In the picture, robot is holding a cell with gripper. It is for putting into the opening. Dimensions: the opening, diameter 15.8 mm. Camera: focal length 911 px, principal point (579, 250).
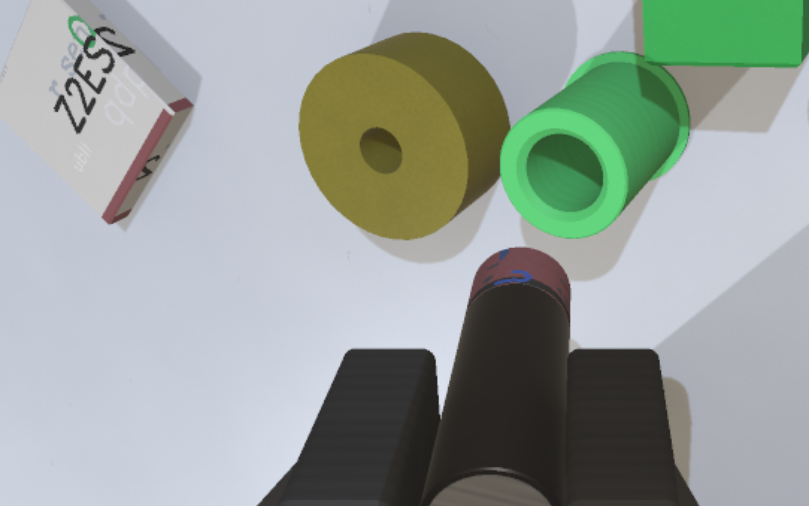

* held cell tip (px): (521, 290)
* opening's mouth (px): (561, 176)
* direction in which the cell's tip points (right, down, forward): [0.00, -0.42, 0.91]
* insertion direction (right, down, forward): [0.36, -0.41, 0.84]
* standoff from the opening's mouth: 43 mm
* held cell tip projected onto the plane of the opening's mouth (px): (617, 186)
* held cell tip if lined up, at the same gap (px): (452, 275)

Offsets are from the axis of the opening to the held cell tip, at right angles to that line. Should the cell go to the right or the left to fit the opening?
It should go to the left.

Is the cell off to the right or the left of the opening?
It's off to the right.

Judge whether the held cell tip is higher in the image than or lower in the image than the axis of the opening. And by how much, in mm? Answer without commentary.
0 mm

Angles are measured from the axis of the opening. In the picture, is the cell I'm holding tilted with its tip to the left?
Yes

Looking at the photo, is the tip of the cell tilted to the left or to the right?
To the left.
